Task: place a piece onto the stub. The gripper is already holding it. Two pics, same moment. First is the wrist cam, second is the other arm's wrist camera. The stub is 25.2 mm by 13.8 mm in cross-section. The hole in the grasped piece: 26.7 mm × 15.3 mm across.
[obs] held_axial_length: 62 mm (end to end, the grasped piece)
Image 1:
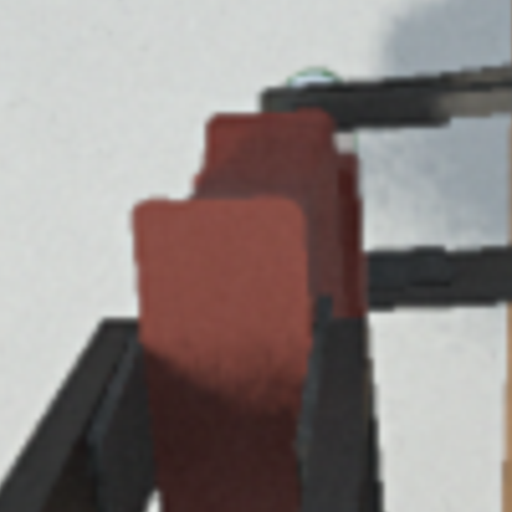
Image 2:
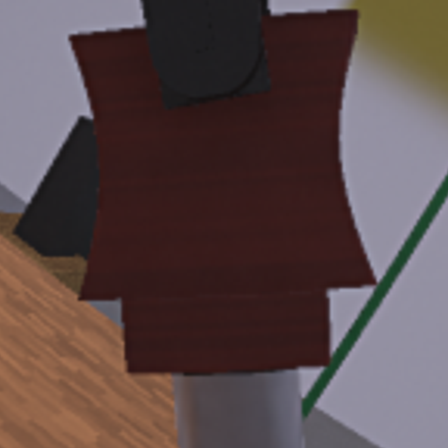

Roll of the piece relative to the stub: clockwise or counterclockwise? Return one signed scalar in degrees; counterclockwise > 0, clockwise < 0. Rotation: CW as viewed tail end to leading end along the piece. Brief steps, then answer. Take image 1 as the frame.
Across its leading end, its midline runs from [212, 256] to [365, 255]
Matched to the stub, that would run from [212, 256] to [365, 255]
So it's rolled about 0°
So: 0
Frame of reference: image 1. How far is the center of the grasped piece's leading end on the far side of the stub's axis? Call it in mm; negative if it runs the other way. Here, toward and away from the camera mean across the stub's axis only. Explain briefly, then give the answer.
Image 1: leading end at [288, 256], stub at [266, 257]
Image 2: leading end at [235, 359], stub at [234, 367]
Let g be the gap along the axis, d the offset away from image 1's camera, and s the offset to the right in image 1
s ≈ 3.4 mm
In image 1 it looks -1.4 mm out along the axis: 0.34 g + 0.94 d - 0.02 s = -1.4
In image 2 it looks 1.5 mm out along the axis: 0.98 g + 0.09 d - 0.16 s = 1.5
Solving: g = 2.3 mm, d = -2.2 mm
So: -2.2
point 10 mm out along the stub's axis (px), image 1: [258, 276]
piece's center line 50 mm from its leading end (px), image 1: [245, 376]
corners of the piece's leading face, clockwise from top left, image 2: [123, 374], [157, 351], [332, 343], [330, 367]
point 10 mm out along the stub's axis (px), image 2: [230, 317]
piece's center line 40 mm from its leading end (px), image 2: [221, 148]
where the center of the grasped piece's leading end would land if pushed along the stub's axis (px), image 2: [235, 371]
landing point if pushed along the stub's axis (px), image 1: [289, 252]
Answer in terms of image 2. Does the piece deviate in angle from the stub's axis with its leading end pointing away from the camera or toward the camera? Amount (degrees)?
0 degrees
